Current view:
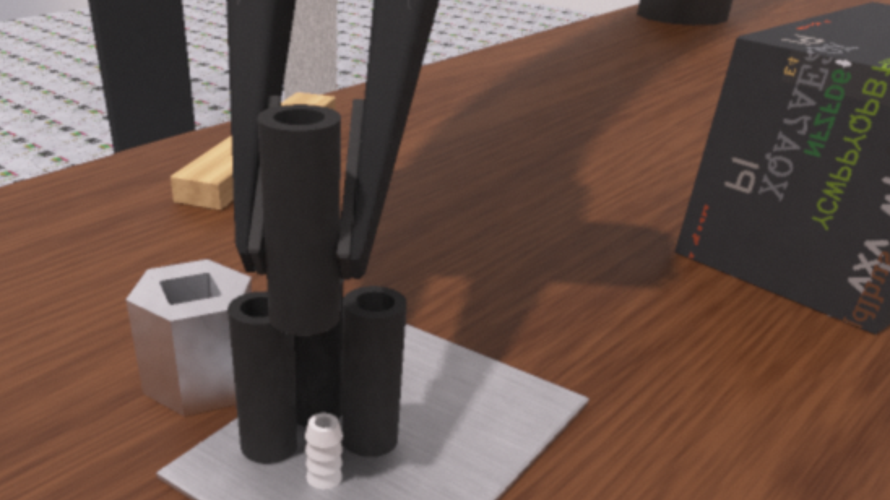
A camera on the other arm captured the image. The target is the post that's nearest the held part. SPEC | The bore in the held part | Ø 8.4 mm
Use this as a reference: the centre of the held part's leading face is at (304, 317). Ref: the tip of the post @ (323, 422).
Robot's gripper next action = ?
Move the held part 3.6 mm to the right and 1.8 mm further from the camera. Then slide it straight on.
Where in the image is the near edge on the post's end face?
(324, 431)
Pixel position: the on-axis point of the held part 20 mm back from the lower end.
(301, 219)
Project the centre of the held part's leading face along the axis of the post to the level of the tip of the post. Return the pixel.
(307, 427)
